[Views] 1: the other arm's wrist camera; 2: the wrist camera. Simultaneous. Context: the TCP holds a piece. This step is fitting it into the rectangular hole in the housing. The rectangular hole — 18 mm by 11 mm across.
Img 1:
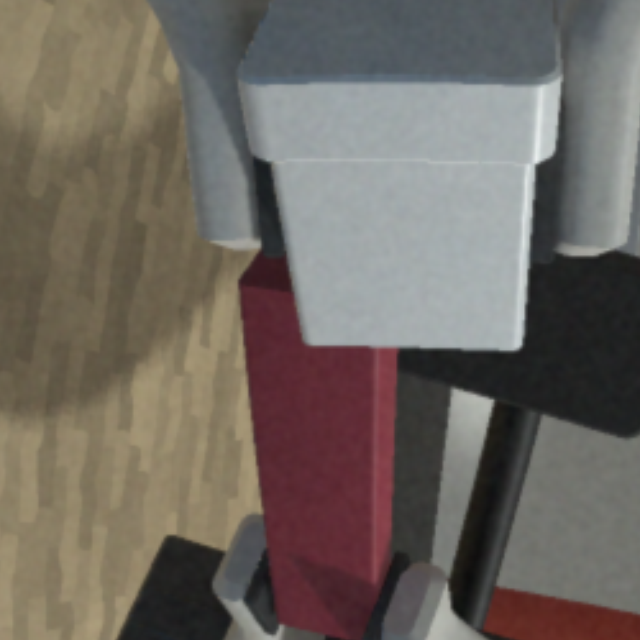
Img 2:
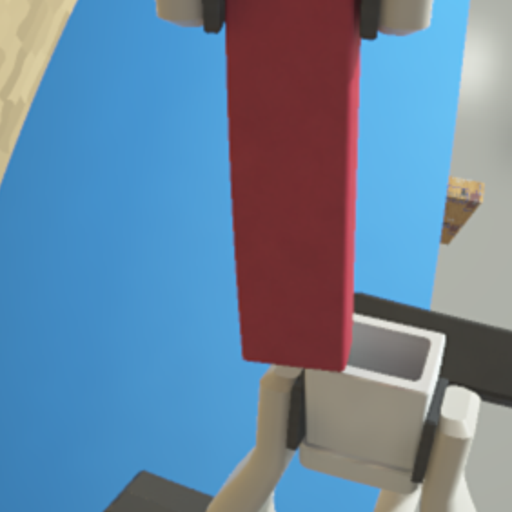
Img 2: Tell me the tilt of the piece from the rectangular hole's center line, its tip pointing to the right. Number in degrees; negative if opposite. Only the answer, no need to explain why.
+1
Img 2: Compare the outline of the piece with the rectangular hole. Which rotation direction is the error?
Counterclockwise
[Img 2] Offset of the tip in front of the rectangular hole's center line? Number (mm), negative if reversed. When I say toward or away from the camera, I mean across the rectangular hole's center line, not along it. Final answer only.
+4
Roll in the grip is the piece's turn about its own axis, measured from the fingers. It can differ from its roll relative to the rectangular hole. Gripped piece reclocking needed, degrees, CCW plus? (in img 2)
+7°
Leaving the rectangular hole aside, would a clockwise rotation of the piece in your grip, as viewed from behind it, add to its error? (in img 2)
Yes
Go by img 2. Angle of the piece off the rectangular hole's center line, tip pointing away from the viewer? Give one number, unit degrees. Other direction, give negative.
-11
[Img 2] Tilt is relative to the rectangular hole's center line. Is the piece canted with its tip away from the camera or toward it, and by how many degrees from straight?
Tip toward the camera, 11°
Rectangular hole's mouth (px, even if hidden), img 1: (416, 296)
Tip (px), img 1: (320, 271)
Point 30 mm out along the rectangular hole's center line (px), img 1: (425, 461)
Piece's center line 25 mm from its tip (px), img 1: (324, 430)
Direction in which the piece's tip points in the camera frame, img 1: [0.10, -0.69, -0.72]
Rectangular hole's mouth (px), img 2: (377, 348)
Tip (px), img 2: (298, 348)
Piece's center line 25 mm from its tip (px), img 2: (295, 213)
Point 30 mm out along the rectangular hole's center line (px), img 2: (390, 209)
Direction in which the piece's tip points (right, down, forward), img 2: [-0.03, 0.93, 0.37]
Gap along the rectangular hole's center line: 4 mm
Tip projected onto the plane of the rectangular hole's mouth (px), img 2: (298, 362)
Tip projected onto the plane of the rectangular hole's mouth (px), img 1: (317, 248)
